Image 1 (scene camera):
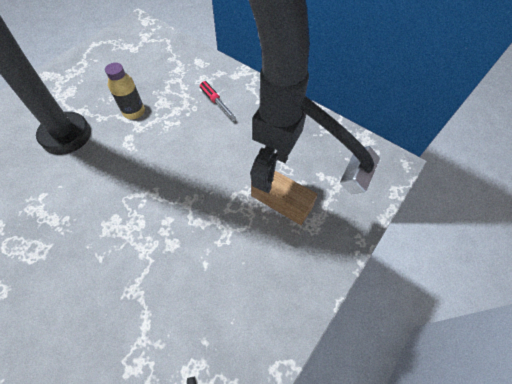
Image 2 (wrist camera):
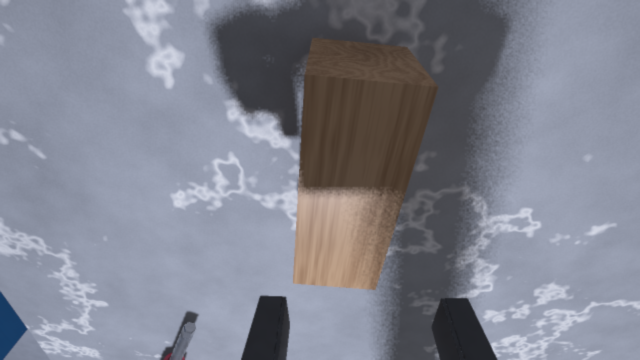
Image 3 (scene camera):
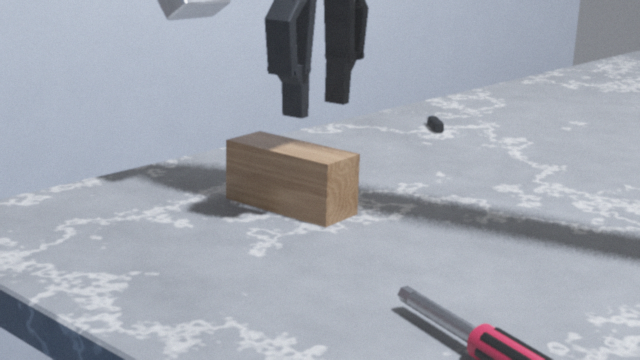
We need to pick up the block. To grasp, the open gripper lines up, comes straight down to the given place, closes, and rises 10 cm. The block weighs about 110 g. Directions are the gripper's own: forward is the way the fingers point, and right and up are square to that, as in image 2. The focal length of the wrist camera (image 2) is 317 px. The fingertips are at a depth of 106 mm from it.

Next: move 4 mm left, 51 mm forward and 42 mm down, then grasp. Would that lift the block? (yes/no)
no

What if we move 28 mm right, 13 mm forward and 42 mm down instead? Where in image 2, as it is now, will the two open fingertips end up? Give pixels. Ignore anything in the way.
(362, 339) and (474, 341)
